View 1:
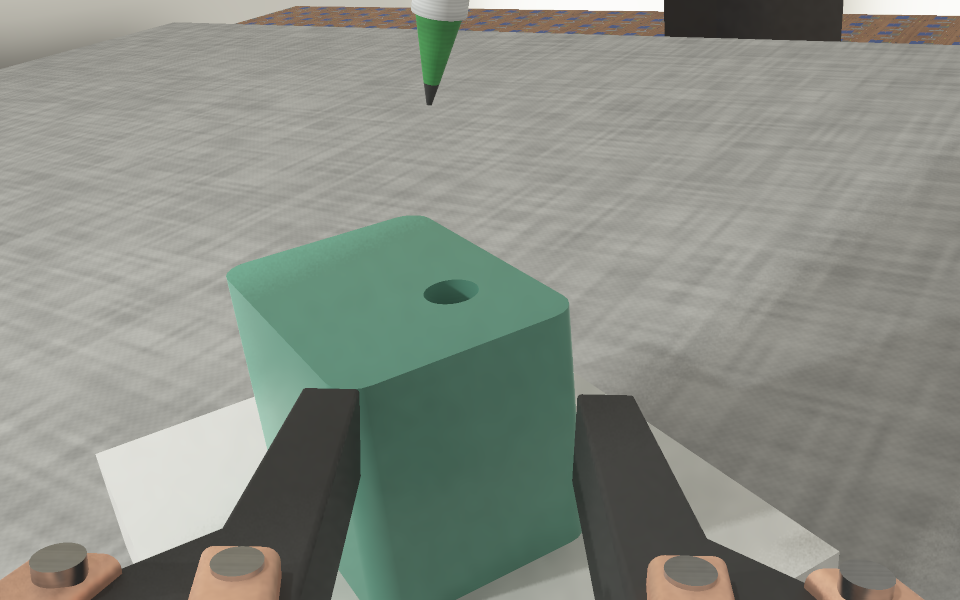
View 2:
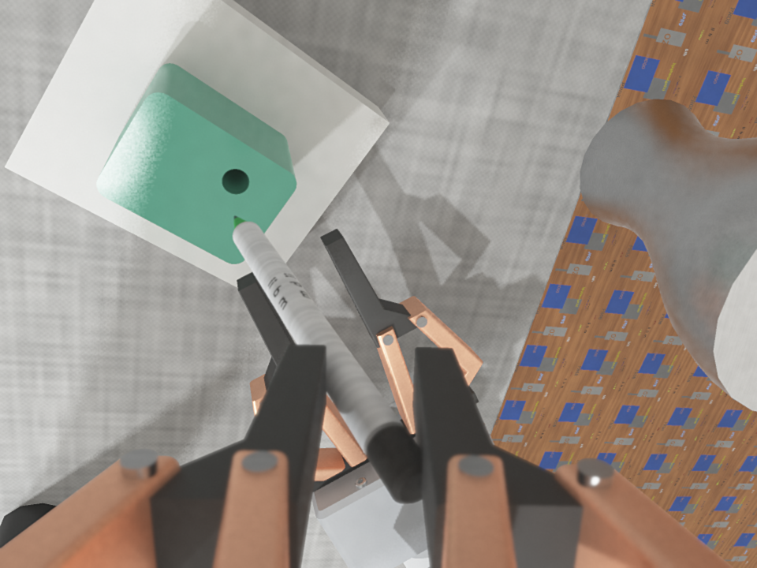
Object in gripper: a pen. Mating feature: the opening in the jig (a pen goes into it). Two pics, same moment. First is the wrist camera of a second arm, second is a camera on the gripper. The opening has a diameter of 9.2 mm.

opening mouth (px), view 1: (451,291)
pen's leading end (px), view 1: (429,104)
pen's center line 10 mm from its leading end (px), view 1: (436,39)
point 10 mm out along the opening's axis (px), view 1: (444,235)
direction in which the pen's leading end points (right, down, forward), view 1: [-0.13, 0.85, 0.51]
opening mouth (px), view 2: (235,181)
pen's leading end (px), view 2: (235,216)
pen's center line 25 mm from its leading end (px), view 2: (257,251)
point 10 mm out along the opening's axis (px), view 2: (235,192)
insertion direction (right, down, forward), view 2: [-0.19, -0.49, 0.85]
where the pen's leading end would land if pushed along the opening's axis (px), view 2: (234,179)
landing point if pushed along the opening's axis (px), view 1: (451,289)

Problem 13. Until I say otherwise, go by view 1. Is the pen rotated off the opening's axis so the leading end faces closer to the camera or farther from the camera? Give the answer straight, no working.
farther

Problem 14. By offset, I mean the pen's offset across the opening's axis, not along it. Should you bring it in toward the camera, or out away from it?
In toward the camera

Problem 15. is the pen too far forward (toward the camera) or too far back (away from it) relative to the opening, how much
too far back, 0.8 mm

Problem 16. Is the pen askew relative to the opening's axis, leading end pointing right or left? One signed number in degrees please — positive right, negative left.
-13

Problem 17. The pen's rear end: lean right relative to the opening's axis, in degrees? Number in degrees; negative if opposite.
13
